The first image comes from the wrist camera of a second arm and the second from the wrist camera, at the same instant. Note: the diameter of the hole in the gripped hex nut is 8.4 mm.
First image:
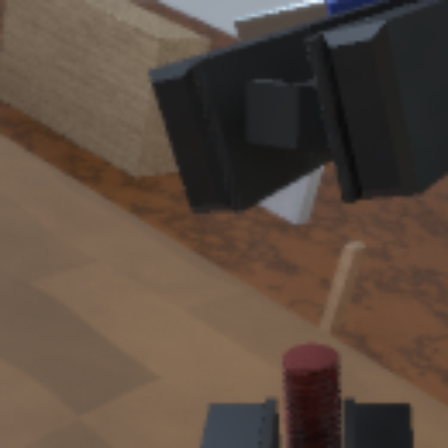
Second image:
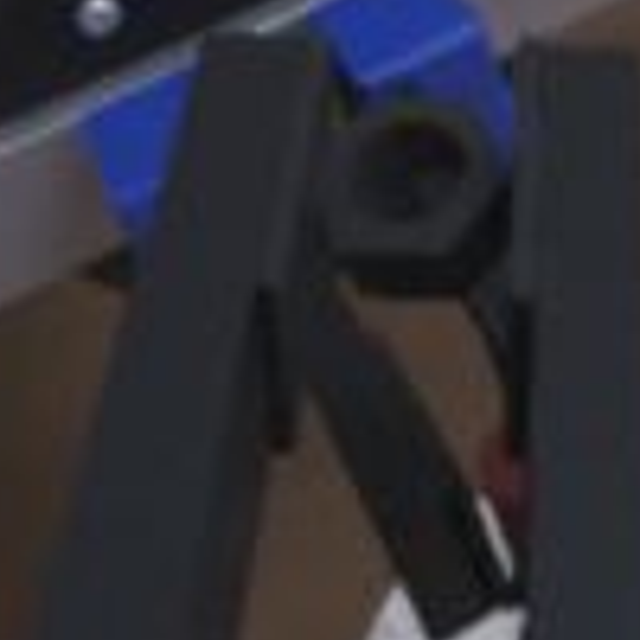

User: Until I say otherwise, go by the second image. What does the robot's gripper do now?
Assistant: Swing the gripped hex nut's rear end 8.3° farther from the camera, pivoting on its leading end. Shift the gripped hex nut 1 mm right and 2 mm closer to the camera. Then slide it straight on.
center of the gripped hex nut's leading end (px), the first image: [307, 144]
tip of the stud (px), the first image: [310, 355]
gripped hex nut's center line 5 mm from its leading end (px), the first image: [308, 99]
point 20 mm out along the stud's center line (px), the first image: [306, 212]
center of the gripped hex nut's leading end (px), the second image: [428, 221]
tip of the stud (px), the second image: [521, 457]
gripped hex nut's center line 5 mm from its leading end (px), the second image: [413, 184]
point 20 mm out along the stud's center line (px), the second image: [471, 312]
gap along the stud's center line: 29 mm
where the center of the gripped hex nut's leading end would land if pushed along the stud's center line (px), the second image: [506, 442]
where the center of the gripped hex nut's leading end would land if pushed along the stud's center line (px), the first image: [313, 362]
